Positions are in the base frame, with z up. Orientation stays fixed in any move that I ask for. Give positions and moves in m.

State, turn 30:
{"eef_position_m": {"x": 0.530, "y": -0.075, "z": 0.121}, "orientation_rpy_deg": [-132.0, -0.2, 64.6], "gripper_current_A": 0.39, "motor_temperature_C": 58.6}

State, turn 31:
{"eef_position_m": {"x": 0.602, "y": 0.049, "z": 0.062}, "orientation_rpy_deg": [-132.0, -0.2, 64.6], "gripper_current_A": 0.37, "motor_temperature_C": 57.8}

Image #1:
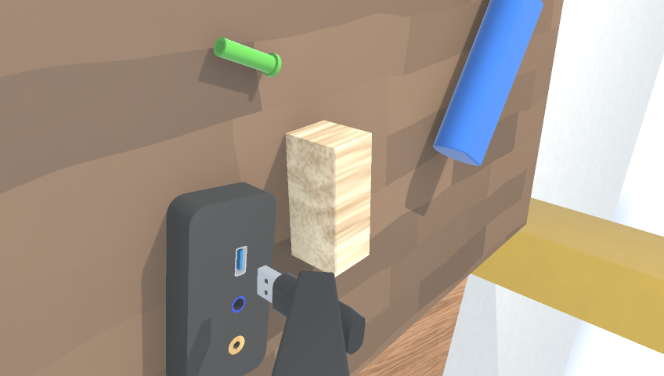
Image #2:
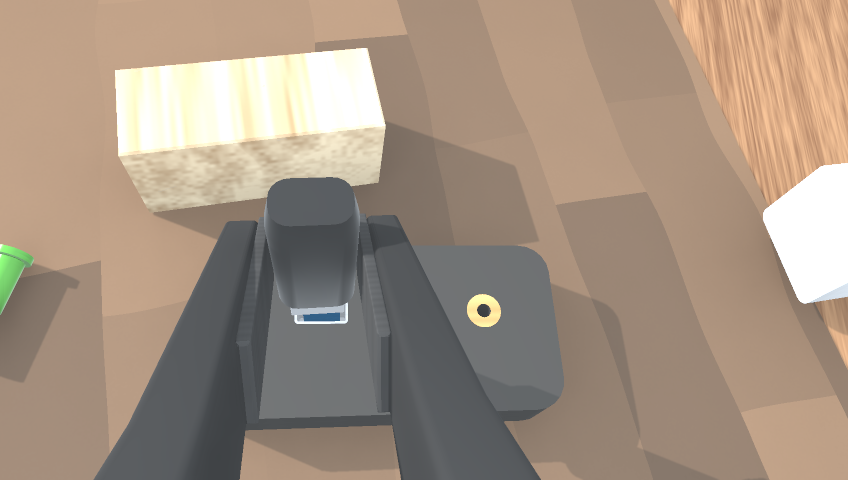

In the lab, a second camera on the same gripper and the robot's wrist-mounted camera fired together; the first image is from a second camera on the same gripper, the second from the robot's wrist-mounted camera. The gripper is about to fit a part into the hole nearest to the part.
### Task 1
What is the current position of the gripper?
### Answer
{"x": 0.602, "y": 0.049, "z": 0.062}

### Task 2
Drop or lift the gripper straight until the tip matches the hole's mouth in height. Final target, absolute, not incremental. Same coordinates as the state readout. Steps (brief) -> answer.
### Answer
Now at {"x": 0.602, "y": 0.049, "z": 0.062}
Move by {"x": 0.000, "y": 0.000, "z": -0.018}
x: 0.602 + 0.000 = 0.602
y: 0.049 + 0.000 = 0.049
z: 0.062 - 0.018 = 0.044
Answer: {"x": 0.602, "y": 0.049, "z": 0.044}

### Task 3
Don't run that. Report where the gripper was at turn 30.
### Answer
{"x": 0.530, "y": -0.075, "z": 0.121}
